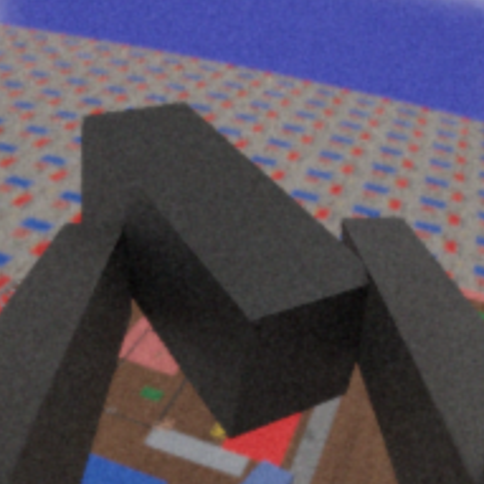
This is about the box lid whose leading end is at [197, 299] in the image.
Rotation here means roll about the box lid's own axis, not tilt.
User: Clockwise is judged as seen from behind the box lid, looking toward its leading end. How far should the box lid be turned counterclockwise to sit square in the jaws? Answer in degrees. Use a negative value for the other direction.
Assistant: -30

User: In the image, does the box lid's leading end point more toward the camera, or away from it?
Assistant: away

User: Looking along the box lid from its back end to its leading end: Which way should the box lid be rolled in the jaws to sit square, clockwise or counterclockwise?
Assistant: clockwise
